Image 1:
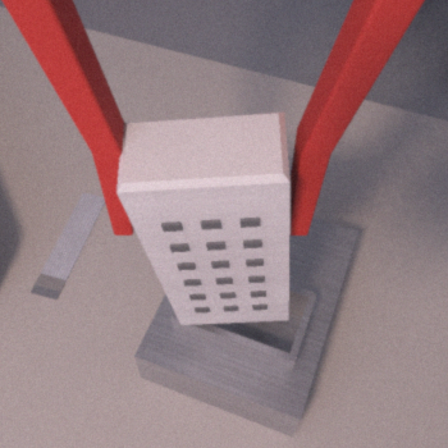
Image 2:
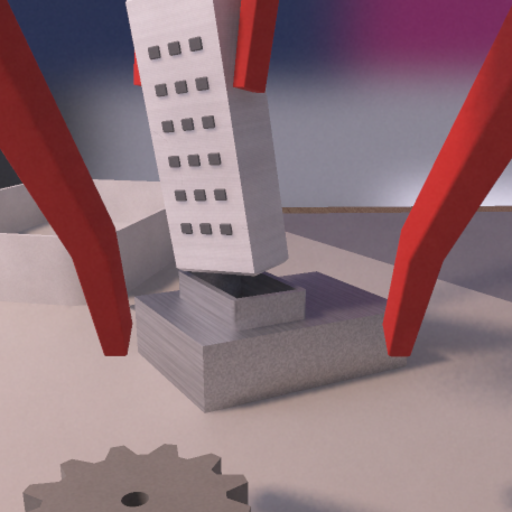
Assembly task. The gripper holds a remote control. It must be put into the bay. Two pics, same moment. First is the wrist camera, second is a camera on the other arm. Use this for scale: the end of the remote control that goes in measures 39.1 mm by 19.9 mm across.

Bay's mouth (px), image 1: (244, 304)
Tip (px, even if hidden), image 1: (234, 298)
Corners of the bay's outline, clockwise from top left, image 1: (203, 260), (309, 297), (289, 353), (178, 312)
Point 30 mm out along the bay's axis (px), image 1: (248, 265)
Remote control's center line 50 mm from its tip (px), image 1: (221, 237)
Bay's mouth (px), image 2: (239, 279)
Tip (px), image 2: (232, 266)
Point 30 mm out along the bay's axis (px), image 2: (238, 198)
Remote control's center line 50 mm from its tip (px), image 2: (209, 129)
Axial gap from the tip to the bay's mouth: 4.1 mm
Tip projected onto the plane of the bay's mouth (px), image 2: (232, 277)
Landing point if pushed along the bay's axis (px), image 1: (234, 303)
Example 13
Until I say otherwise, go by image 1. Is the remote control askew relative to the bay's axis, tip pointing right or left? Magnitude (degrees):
Right, 5.7°
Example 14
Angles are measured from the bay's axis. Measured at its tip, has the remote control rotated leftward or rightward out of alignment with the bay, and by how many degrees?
Rightward, 5.7°
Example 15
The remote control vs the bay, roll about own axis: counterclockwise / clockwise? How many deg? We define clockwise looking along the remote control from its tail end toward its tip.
Counterclockwise, 21.8°
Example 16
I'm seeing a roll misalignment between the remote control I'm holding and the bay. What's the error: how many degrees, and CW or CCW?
21.8° CCW
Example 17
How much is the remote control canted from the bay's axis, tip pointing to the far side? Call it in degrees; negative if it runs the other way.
+6.1
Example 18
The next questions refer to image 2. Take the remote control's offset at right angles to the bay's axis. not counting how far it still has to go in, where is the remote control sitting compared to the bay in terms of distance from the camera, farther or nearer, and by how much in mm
farther, 3.1 mm
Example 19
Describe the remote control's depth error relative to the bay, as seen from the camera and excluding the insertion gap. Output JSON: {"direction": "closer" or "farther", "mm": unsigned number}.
{"direction": "farther", "mm": 3.1}
